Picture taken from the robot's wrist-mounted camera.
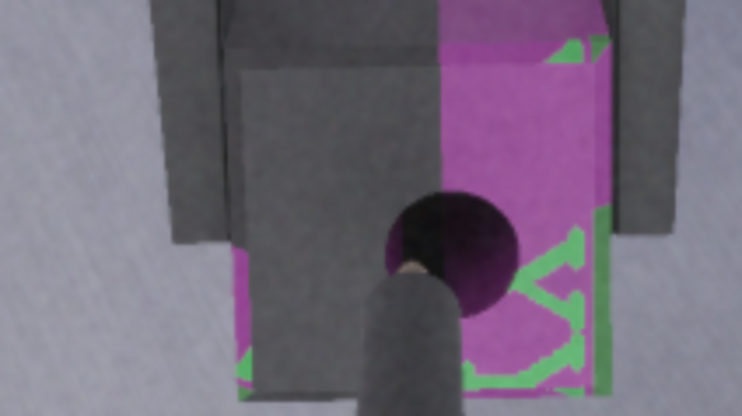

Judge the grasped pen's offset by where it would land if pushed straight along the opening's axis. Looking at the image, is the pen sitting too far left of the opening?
Yes
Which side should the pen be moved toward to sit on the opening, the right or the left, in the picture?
right
